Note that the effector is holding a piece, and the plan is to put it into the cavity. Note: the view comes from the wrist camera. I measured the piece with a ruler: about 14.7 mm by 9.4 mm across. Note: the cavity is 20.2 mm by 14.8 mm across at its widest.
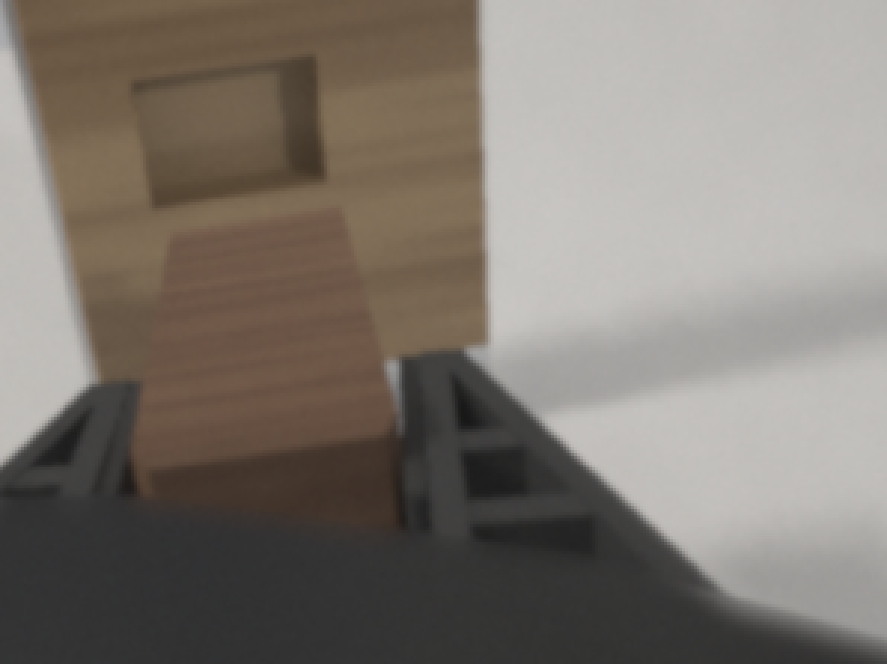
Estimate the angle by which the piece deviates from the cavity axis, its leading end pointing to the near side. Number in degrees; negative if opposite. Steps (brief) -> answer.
If it were straight, the piece would be seen about 26° from end-on
It's seen about 19° from end-on
Its tail end leans 26 - 19 = 7° to the near side, so its leading end points to the far side
Answer: -7
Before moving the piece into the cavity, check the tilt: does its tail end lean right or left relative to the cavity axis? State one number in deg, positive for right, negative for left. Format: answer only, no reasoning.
-4
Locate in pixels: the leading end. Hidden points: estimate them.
(264, 268)
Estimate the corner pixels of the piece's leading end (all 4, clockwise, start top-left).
(182, 238), (332, 215), (344, 298), (198, 320)
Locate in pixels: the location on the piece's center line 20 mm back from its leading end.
(268, 358)
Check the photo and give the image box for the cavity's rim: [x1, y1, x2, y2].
[129, 53, 328, 210]
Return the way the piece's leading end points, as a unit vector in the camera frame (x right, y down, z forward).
[-0.04, -0.40, 0.92]
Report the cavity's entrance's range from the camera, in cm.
13.6 cm
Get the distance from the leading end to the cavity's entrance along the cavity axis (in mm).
33.3
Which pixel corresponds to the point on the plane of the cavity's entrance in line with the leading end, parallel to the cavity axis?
(227, 141)
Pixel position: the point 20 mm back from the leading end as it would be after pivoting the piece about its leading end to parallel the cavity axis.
(297, 384)
